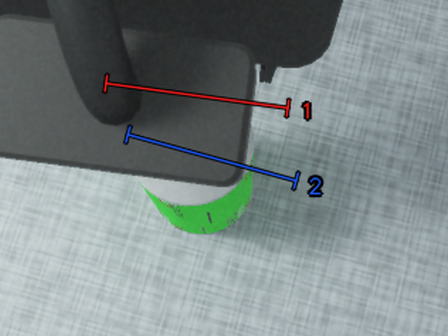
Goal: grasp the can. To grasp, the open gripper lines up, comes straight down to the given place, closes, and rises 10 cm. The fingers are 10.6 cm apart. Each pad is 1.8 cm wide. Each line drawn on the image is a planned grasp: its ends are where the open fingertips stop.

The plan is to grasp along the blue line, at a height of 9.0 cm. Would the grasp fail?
No
